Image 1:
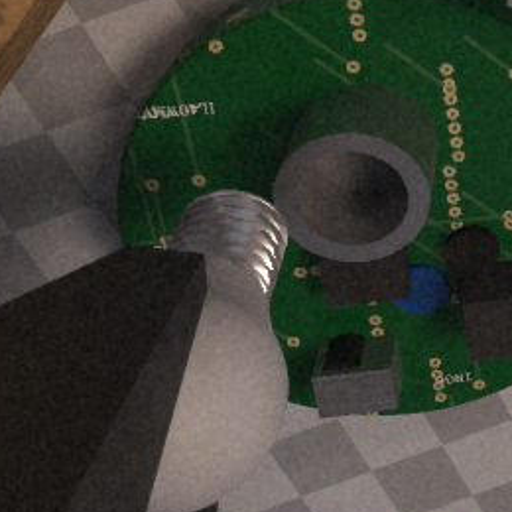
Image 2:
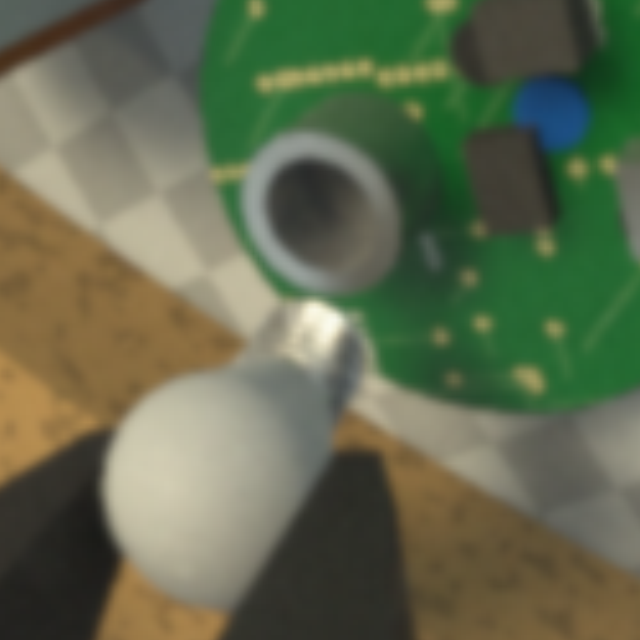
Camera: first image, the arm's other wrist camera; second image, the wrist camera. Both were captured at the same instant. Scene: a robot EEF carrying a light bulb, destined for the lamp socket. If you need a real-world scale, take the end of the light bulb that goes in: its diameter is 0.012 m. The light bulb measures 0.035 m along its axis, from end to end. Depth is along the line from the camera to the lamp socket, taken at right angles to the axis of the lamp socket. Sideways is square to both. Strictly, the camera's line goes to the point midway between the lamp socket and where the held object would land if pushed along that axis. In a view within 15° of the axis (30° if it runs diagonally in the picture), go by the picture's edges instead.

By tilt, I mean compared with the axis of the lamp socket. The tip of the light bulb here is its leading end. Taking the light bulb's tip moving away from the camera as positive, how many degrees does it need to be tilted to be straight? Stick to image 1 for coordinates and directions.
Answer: 4°
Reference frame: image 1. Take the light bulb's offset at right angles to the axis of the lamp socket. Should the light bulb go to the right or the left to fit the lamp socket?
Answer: It should go to the right.
